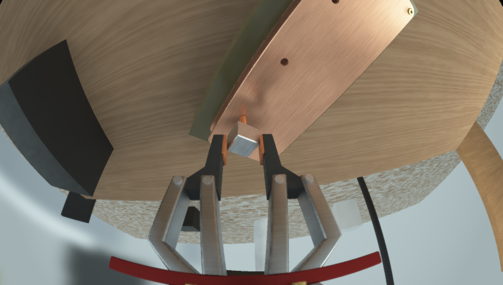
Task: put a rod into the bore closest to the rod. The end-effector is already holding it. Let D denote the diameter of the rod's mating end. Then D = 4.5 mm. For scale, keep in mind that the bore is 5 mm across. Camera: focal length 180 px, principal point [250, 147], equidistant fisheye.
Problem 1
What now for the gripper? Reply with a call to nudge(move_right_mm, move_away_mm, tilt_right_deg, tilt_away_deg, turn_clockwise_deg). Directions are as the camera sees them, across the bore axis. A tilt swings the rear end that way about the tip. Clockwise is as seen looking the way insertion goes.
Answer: nudge(0.1, 0.0, 0, 0, 0)
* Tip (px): [242, 117]
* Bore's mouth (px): [242, 117]
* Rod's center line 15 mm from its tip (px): [242, 132]
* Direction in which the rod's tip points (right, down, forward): [-0.04, -0.75, 0.66]
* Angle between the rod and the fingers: 3 degrees
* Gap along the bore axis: 0.2 mm
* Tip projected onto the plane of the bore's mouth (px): [242, 117]
